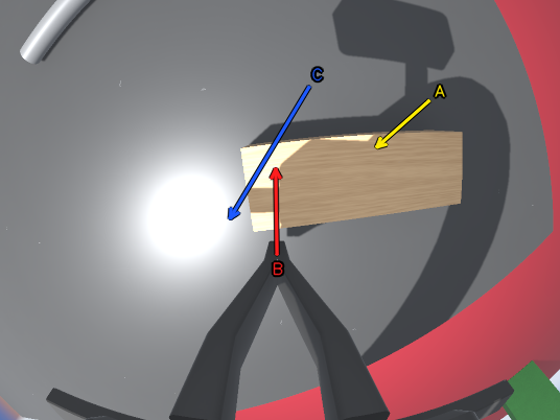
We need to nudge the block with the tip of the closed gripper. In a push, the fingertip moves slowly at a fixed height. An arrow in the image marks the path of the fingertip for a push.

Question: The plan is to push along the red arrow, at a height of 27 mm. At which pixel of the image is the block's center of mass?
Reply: (358, 171)

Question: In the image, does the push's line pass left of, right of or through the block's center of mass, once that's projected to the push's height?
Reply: Left of it

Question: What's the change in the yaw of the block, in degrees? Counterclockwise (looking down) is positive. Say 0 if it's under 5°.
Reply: -26
